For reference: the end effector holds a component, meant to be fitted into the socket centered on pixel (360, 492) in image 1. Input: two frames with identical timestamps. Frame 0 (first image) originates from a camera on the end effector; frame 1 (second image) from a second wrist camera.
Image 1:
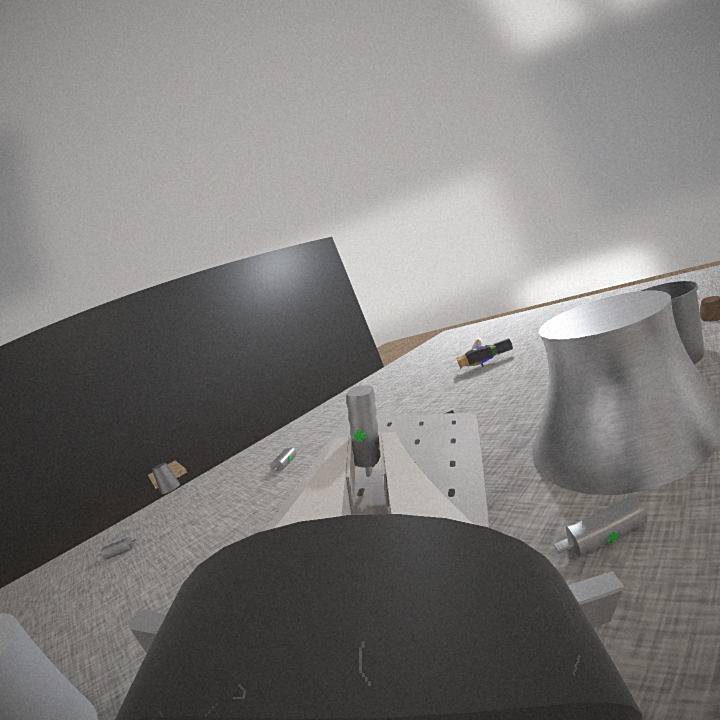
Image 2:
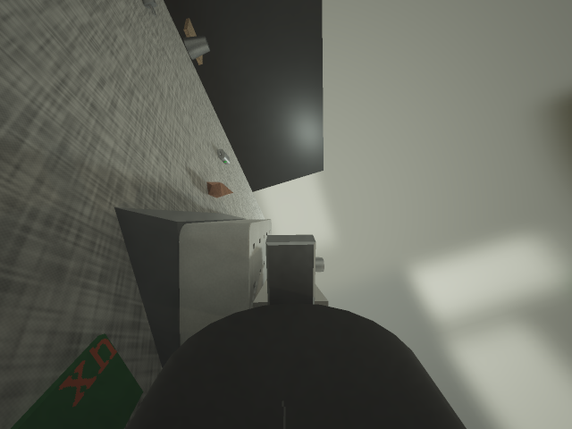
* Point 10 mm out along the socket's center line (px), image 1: [357, 469]
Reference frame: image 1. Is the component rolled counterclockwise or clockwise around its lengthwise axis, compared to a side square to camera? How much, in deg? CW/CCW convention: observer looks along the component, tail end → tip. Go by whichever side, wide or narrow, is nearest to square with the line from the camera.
Unclear from this view: somewhere between 44.0° clockwise and 10.0° clockwise. I'd look again from closer, or from another side.
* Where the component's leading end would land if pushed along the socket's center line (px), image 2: [265, 265]
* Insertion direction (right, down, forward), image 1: [0.10, 0.97, 0.22]
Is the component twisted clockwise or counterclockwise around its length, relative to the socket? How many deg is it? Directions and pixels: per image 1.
Can't tell exactly from this view: somewhere between 22.0° clockwise and 12.0° counterclockwise. A closer look or another angle would help.
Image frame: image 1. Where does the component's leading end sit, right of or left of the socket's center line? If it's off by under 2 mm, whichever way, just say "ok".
Right
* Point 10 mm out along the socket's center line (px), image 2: [279, 262]
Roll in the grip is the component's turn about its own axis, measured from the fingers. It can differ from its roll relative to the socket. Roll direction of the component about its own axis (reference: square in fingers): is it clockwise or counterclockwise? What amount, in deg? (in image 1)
Unclear from this view: probably between 38.0° clockwise and 5.0° clockwise. I'd look again from closer, or from another side.
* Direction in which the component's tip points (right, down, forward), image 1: [0.10, 0.97, 0.22]
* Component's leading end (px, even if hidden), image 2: [272, 265]
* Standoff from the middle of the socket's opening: 5.1 mm
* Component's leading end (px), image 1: [369, 473]
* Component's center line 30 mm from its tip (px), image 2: [316, 264]
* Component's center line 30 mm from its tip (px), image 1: [361, 401]
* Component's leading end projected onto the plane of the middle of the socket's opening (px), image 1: [370, 484]
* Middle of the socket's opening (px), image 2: [264, 263]
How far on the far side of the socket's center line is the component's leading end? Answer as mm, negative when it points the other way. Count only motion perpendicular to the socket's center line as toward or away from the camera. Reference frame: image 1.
4.9
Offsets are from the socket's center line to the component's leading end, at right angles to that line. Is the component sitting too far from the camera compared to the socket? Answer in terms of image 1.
Yes
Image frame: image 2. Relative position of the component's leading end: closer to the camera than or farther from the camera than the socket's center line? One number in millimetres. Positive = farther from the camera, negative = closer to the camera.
6.3
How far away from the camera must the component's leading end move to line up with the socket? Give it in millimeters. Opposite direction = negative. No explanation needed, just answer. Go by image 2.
-6.3
